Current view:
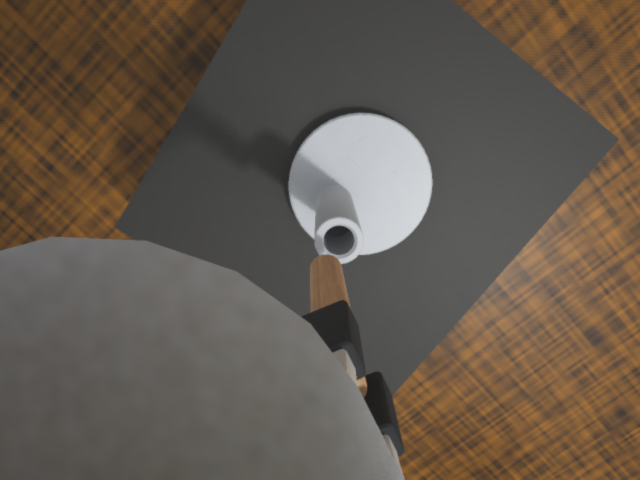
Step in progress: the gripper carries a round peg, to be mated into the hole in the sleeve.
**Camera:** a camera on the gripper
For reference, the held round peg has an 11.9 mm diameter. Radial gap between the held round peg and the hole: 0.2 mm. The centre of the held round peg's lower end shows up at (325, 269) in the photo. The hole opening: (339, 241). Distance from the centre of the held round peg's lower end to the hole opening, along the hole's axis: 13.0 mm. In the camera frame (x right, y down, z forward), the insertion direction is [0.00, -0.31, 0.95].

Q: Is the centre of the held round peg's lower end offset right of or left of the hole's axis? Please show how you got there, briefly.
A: Tip at (325, 269), hole at (339, 241)
Gap along the axis ≈ 13.0 mm
Pushed straight in, it lands at (325, 257)
Its miss has a component of 14.7 px left
Scale that way ≈ 2.54 px/mm
Offset = 14.7 / 2.54 = 5.8 mm
Final answer: left

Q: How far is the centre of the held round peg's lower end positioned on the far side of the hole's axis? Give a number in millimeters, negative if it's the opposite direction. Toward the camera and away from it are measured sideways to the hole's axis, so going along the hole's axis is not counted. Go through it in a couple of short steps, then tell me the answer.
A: Tip at (325, 269), hole at (339, 241)
Gap along the axis ≈ 13.0 mm
Pushed straight in, it lands at (325, 257)
Its miss has a component of 14.9 px farther from the camera
Scale that way ≈ 2.4 px/mm
Offset = 14.9 / 2.4 = 6.2 mm
Final answer: +6.2

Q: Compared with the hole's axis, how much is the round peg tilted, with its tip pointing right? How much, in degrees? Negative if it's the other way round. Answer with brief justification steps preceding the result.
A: Tip at (325, 269)
20 mm back along its center line: (328, 291)
If it were straight, that would be at (326, 292)
The difference has a component of 1.9 px right
At about 3.06 px/mm, that's 1.9 / 3.06 = 0.6 mm
Its rear end leans asin(0.6 / 20) = 2° that way, so its tip points left
Final answer: -2

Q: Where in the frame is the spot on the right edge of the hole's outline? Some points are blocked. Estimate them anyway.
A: (354, 240)

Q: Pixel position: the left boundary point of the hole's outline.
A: (323, 242)

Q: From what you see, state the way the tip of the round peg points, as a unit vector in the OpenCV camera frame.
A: [-0.03, -0.30, 0.95]
